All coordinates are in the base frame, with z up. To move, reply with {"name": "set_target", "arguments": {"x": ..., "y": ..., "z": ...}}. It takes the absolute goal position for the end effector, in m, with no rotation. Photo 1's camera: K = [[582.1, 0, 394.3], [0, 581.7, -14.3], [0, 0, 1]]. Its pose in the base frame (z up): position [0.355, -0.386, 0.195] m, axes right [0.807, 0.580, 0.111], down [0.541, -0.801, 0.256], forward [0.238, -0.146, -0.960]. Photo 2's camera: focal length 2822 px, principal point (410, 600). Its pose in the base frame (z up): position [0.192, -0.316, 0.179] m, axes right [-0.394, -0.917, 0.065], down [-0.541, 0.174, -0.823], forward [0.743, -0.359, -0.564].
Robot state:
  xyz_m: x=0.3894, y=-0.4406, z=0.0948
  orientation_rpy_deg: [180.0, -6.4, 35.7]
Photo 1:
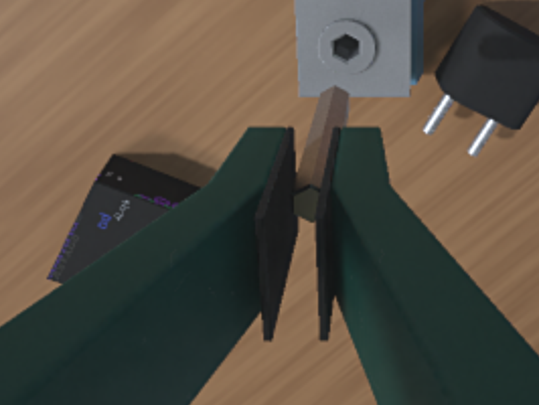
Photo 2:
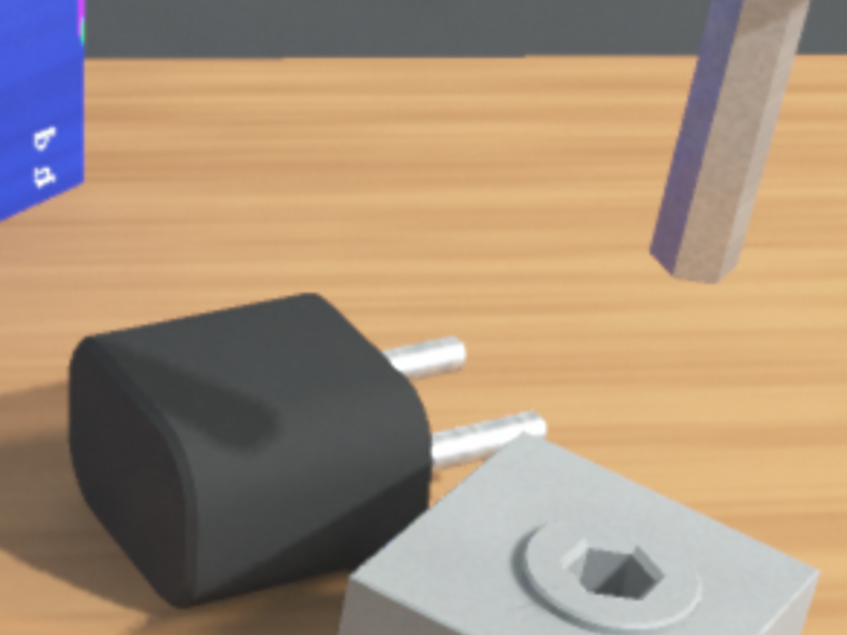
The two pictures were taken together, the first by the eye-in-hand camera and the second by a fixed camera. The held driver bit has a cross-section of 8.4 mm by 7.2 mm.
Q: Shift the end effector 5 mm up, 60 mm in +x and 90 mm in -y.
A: {"name": "set_target", "arguments": {"x": 0.4494, "y": -0.5306, "z": 0.0998}}
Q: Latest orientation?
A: [180.0, -6.4, 35.7]
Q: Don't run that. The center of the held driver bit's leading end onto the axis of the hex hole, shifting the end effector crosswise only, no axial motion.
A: {"name": "set_target", "arguments": {"x": 0.3894, "y": -0.4406, "z": 0.0948}}
